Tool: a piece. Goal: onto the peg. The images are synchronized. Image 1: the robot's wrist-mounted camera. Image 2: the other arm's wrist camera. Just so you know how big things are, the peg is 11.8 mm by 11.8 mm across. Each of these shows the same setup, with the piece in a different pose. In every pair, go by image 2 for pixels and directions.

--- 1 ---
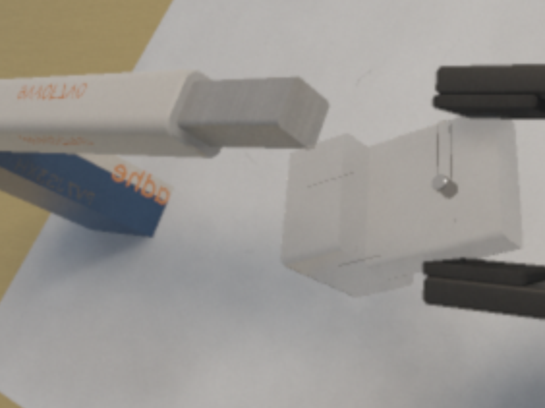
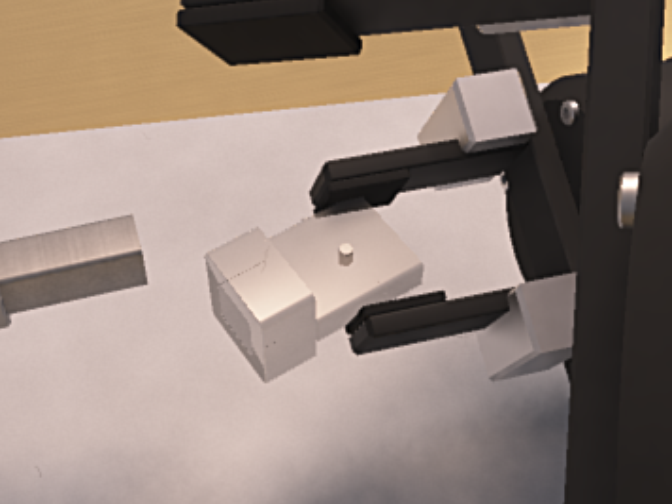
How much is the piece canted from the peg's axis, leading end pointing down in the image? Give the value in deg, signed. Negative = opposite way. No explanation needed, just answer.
15
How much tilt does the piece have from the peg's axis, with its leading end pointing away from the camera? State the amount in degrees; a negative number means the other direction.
-9
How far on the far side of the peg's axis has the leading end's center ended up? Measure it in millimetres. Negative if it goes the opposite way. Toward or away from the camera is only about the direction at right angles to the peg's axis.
-15.0
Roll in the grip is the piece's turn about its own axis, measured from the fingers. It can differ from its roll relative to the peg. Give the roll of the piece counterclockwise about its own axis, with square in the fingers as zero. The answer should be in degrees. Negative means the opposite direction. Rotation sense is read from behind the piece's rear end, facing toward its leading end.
-21
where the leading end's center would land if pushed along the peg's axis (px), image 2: (162, 336)
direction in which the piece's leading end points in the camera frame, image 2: [-0.86, 0.47, -0.21]
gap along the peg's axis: 15.4 mm

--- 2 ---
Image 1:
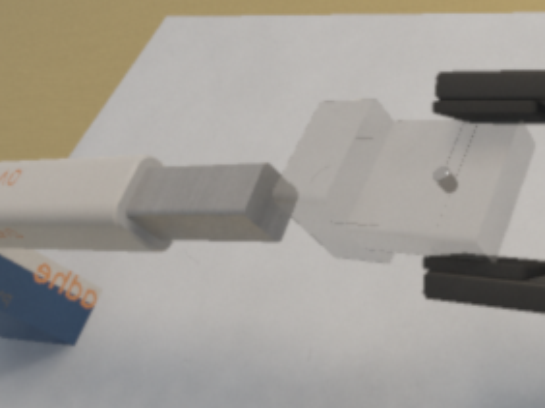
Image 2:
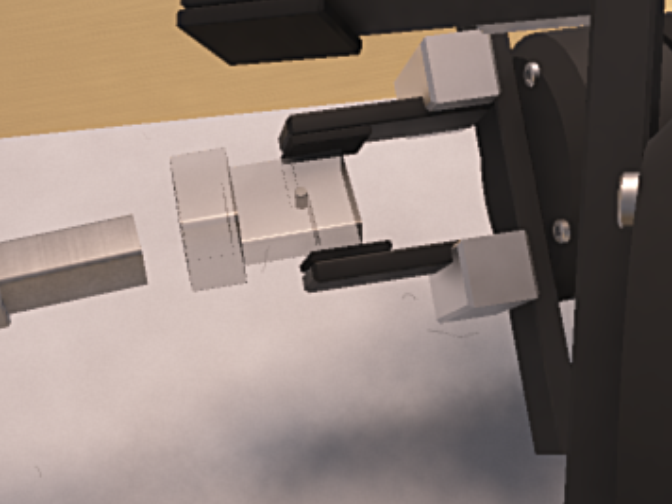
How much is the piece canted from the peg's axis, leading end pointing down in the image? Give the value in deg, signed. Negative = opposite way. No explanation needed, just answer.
-3
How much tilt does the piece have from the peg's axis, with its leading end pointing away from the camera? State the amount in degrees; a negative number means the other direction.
6
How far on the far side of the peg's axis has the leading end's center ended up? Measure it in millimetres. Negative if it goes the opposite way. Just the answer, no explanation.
4.7
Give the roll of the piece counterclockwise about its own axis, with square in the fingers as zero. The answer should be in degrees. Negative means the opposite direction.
-32
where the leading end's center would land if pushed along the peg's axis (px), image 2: (136, 234)
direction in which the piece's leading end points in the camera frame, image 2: [-0.99, 0.16, 0.01]
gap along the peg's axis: 10.1 mm

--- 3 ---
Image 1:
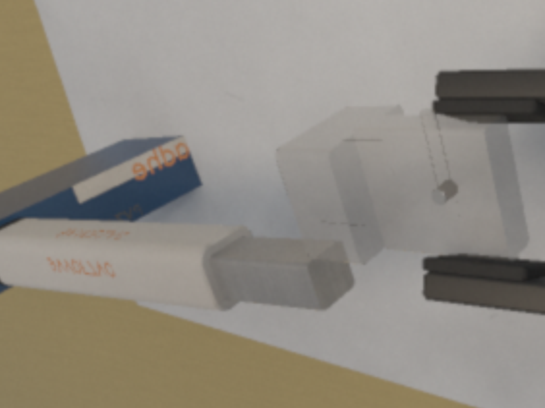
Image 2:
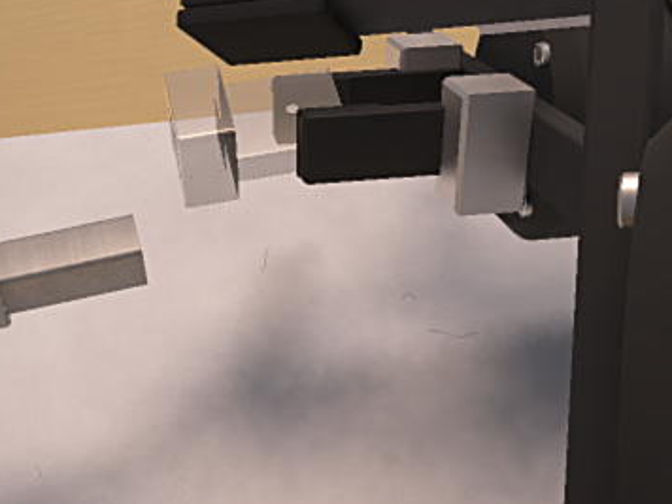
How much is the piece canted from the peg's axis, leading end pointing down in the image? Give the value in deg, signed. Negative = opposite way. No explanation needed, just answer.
-2
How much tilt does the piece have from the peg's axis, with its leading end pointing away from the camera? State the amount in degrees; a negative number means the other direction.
2
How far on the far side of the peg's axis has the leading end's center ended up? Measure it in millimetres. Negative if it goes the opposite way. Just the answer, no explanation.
13.0
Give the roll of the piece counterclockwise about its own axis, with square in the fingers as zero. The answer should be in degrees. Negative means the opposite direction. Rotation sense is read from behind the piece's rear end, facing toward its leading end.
29
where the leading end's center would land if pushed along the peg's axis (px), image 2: (117, 153)
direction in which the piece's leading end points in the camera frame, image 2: [-0.98, 0.18, -0.06]
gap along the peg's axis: 13.3 mm

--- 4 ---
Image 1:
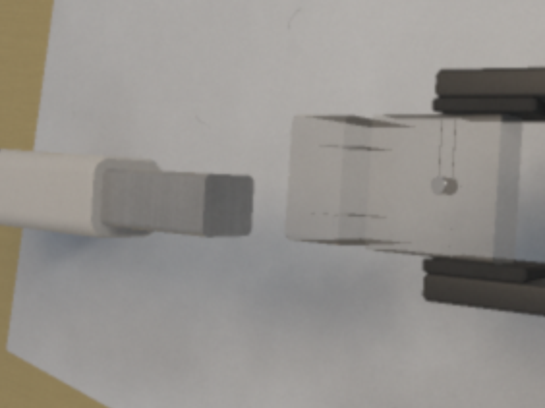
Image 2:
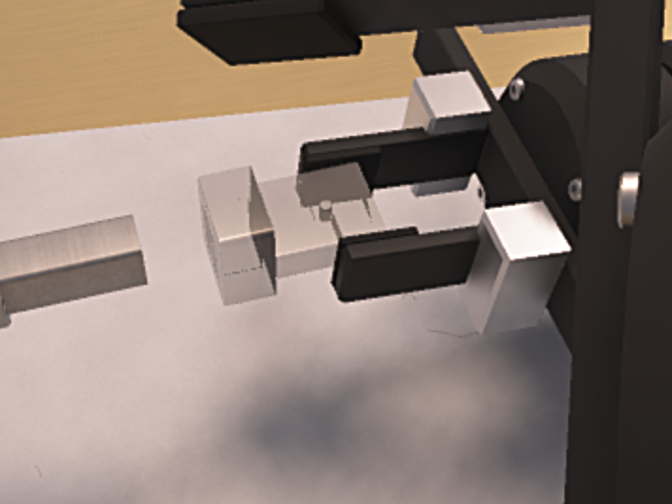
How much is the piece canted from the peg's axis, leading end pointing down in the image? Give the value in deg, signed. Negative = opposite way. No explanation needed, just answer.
0
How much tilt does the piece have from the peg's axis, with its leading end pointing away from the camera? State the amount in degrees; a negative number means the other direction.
0
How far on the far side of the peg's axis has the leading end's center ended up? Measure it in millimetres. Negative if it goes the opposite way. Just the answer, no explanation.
10.8
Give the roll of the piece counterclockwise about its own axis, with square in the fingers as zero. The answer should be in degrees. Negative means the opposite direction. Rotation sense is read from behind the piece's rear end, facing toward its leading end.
0
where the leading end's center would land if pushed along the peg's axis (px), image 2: (140, 257)
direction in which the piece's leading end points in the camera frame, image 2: [-0.97, 0.22, -0.09]
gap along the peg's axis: 16.4 mm

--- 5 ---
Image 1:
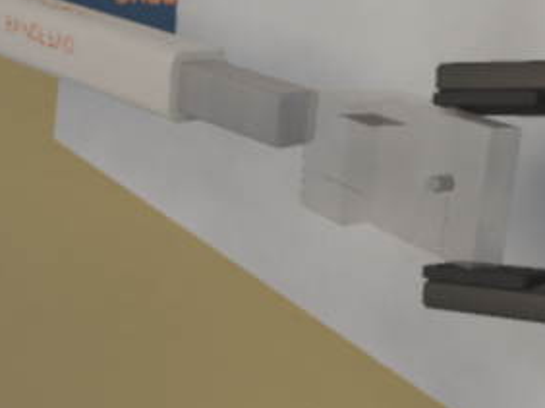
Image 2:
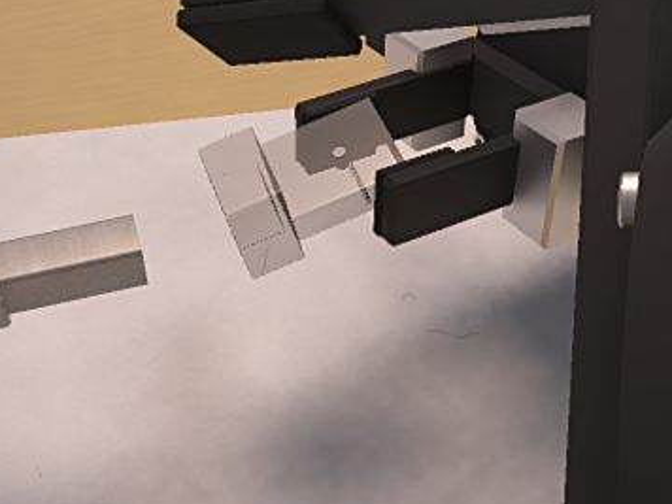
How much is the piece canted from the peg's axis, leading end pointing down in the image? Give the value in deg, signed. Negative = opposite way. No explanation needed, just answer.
11
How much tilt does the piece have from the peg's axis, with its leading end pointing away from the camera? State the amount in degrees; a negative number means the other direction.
7
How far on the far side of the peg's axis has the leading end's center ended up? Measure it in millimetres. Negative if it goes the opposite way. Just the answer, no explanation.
-3.5
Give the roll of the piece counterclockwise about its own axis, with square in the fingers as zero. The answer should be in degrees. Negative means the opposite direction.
9
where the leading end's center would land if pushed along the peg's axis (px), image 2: (137, 234)
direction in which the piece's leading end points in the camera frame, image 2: [-0.92, 0.39, 0.07]
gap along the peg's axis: 19.2 mm

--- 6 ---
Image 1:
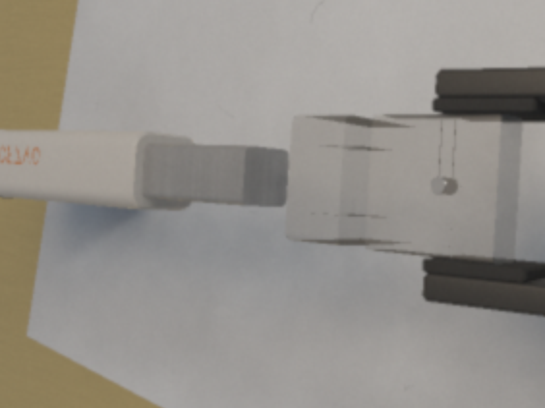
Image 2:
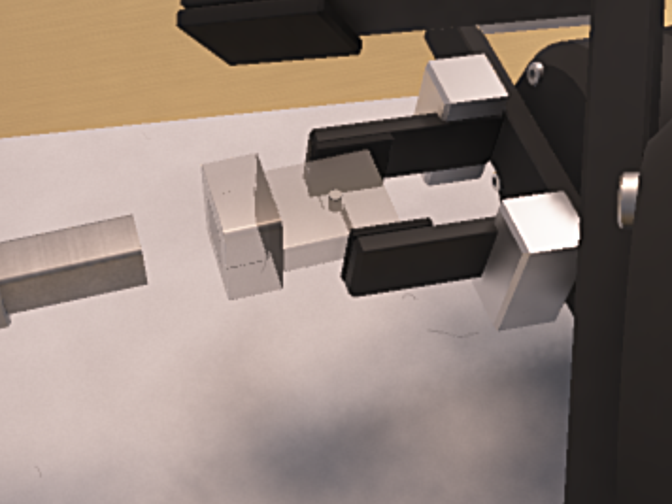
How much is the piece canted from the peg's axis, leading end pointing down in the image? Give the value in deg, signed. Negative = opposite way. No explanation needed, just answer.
0
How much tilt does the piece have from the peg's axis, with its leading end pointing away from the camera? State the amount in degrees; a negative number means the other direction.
0
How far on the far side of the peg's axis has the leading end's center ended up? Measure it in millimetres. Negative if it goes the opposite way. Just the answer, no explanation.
0.0
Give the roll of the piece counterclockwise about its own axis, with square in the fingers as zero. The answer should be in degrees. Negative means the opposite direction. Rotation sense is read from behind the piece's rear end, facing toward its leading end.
0
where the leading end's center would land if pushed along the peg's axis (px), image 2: (140, 249)
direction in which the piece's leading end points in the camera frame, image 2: [-0.97, 0.22, -0.09]
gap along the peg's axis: 16.6 mm
